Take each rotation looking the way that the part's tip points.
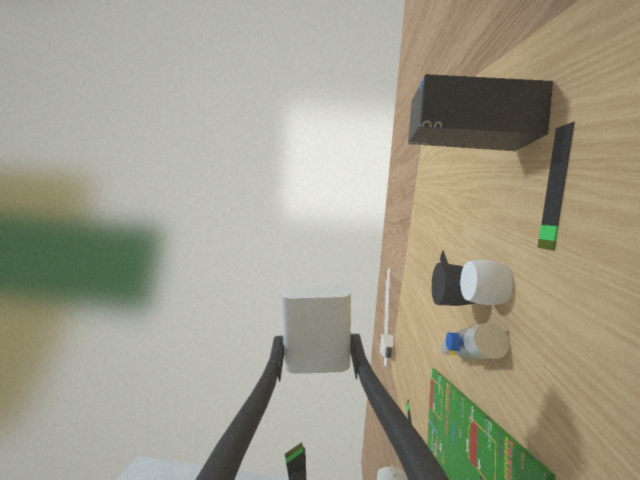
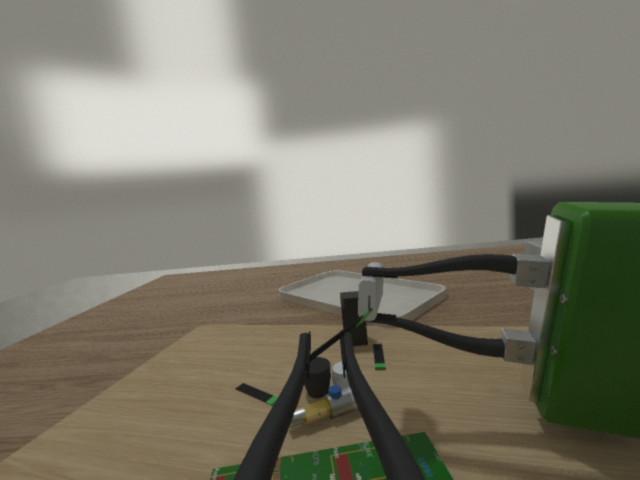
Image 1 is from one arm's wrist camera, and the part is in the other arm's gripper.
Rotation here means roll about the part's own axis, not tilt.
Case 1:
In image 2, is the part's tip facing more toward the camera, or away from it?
away
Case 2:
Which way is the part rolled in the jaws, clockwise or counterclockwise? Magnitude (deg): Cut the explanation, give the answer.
clockwise, 32 deg
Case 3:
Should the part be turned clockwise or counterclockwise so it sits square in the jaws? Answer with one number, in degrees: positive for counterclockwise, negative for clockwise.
+32
